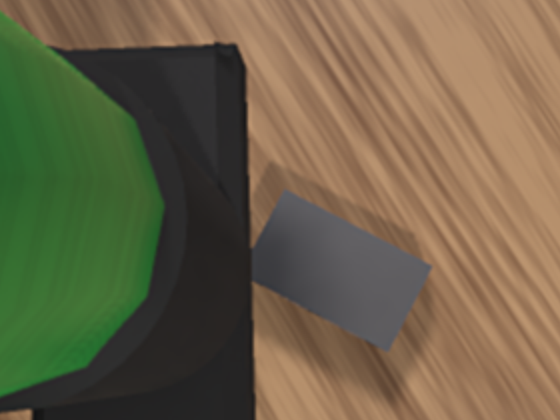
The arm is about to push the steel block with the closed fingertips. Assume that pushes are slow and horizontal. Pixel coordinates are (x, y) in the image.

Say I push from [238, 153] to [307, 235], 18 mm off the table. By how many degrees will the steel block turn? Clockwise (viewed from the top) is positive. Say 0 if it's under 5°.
0
